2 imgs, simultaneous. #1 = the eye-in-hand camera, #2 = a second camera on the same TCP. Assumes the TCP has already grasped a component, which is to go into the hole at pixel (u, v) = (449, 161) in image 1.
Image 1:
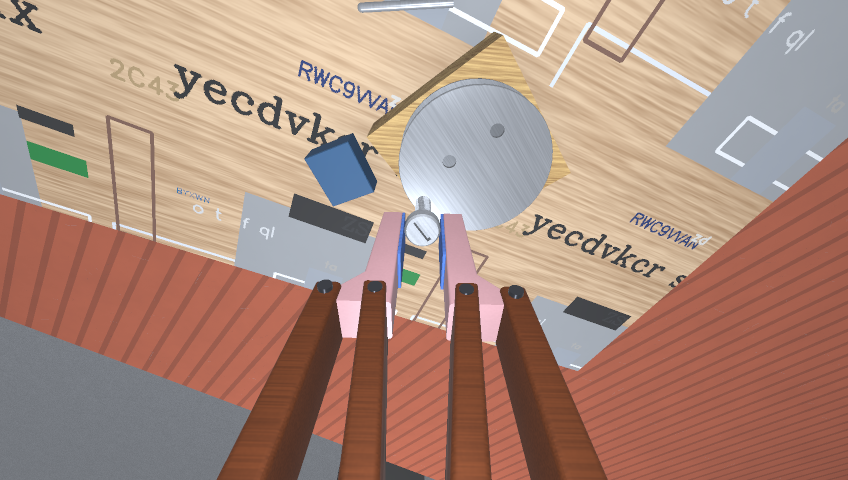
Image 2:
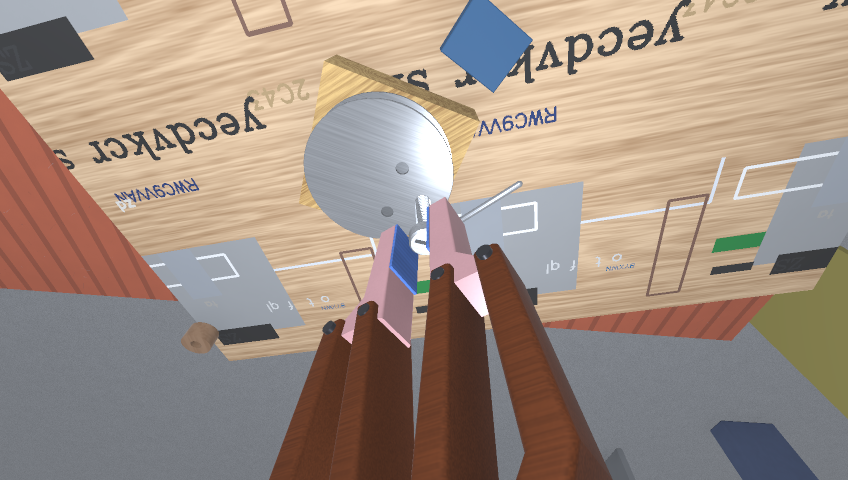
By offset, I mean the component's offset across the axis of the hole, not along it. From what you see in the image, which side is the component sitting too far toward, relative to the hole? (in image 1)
The left
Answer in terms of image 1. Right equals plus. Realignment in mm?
16.1 mm
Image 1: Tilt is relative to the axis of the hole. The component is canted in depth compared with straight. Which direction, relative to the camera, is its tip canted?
Away from the camera
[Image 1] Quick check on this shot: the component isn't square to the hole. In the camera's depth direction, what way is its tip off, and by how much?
Away from the camera, 6.9°
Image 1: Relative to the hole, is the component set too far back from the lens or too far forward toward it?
Too far forward toward the lens, 3.0 mm.
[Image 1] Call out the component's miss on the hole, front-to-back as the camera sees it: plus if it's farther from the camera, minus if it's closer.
-3.0 mm
